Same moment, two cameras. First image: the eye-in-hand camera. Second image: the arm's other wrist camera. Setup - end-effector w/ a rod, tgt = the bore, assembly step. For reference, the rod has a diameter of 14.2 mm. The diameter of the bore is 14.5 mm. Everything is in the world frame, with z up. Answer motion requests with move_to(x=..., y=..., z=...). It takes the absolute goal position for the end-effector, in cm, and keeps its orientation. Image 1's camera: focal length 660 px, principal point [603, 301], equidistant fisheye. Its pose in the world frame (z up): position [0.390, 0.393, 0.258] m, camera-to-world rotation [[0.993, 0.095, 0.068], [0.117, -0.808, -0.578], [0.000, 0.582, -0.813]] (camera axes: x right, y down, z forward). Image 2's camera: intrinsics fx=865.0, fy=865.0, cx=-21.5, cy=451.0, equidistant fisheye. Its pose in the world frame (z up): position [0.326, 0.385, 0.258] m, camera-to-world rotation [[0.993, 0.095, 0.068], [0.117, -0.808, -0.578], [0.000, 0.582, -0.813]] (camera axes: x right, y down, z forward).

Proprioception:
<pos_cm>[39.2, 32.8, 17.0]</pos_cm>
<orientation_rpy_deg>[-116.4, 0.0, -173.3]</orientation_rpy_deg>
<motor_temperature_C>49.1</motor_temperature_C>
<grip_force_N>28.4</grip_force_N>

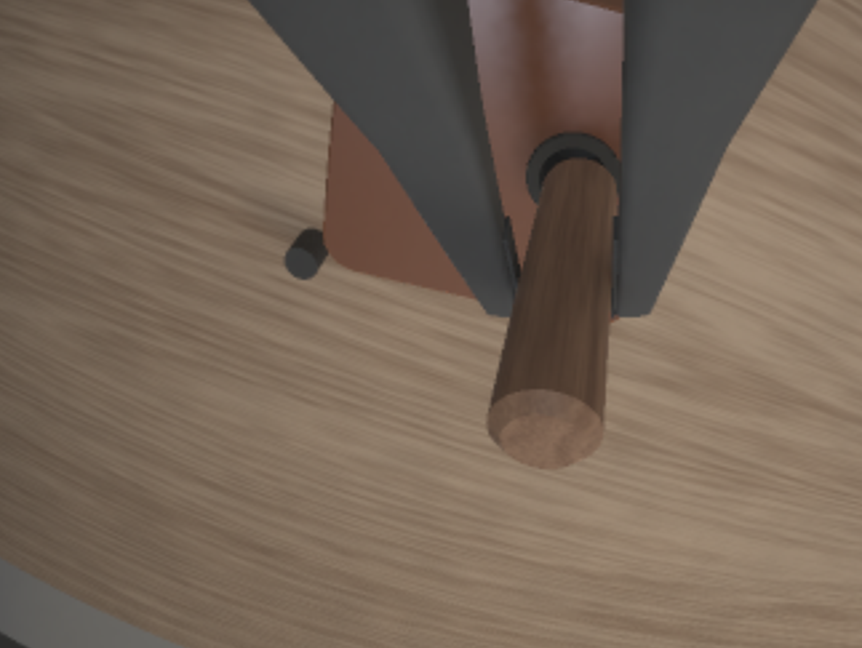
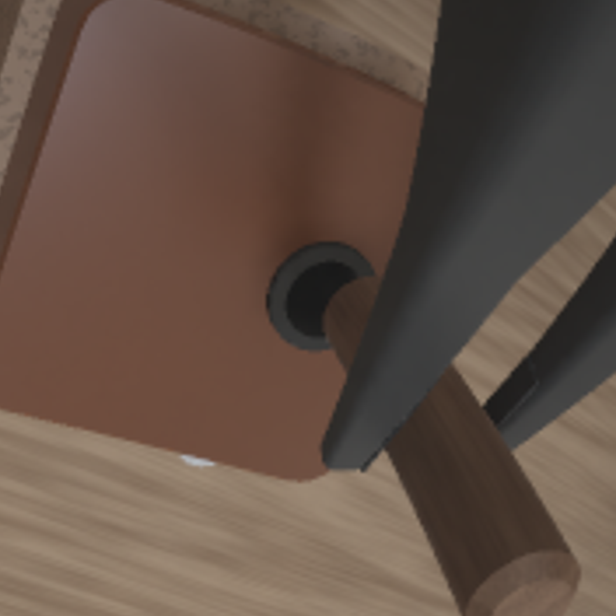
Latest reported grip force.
28.4 N
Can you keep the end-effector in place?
move_to(x=39.2, y=32.8, z=17.0)
